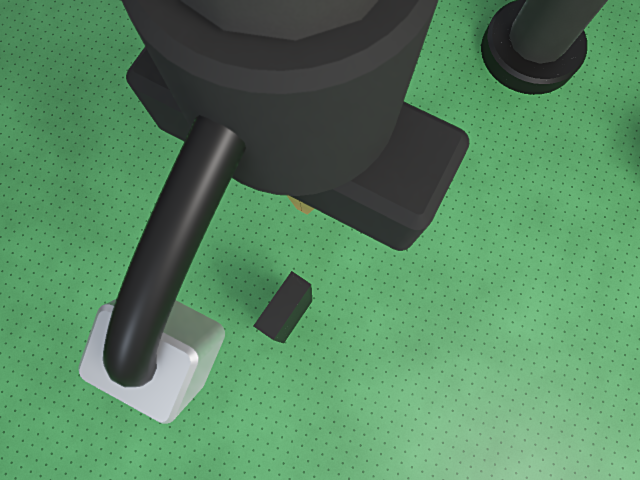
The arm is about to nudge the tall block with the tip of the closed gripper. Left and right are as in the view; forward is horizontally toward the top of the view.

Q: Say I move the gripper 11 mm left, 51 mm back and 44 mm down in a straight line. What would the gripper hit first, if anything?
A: The tall block
